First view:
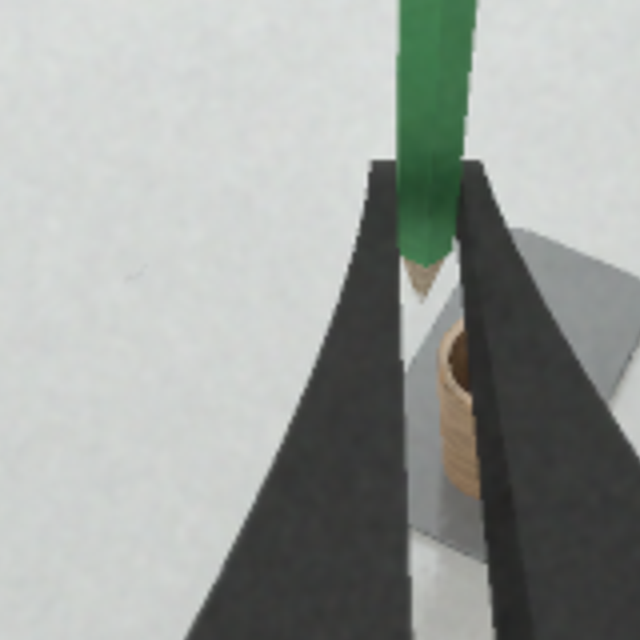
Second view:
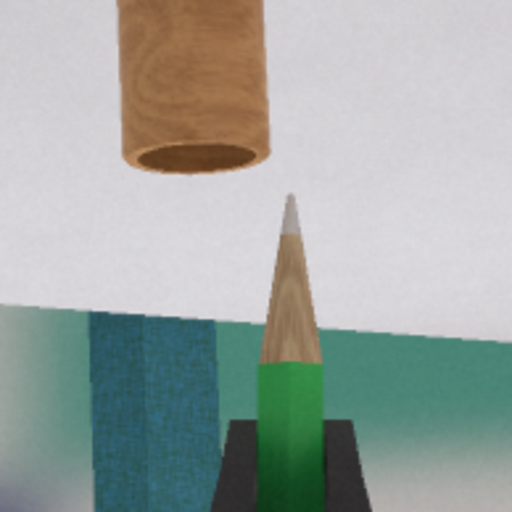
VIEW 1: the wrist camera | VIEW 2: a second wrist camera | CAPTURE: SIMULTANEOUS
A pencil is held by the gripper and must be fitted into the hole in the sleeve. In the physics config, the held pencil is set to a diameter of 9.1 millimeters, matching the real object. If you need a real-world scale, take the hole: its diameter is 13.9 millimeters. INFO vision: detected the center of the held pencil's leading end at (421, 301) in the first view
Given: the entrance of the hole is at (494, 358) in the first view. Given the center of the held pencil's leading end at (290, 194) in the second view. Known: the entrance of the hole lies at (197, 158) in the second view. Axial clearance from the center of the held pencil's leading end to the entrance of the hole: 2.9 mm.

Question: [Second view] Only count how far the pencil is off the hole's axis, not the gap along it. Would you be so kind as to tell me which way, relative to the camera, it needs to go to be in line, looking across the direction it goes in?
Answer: Toward the camera
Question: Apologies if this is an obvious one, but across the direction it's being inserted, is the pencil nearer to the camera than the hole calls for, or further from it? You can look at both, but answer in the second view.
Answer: further
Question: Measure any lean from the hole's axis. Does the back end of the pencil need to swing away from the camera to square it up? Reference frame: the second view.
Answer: Yes
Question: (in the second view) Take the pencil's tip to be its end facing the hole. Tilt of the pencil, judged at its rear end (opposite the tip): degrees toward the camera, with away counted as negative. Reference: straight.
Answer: 4°
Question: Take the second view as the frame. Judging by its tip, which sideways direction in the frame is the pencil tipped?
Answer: Right
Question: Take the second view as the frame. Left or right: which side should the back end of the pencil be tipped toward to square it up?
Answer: Right
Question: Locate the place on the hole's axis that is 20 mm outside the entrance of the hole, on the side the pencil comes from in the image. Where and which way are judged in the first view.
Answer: (496, 298)
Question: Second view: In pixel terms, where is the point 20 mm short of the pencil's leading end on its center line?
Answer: (290, 354)
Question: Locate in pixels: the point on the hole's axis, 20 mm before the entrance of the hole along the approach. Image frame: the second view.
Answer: (204, 328)
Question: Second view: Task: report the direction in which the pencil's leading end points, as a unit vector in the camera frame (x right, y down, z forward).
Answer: [0.00, -0.98, 0.20]
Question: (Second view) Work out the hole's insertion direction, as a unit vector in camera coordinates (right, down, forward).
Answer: [-0.05, -0.99, 0.14]
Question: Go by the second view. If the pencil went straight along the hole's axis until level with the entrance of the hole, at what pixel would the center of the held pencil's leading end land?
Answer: (289, 171)
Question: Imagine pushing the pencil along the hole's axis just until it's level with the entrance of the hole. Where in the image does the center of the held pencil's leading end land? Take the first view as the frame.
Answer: (421, 309)
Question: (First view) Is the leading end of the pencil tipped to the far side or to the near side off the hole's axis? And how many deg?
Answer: 4° to the far side
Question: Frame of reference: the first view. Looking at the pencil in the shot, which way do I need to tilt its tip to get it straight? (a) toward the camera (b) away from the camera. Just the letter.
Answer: a
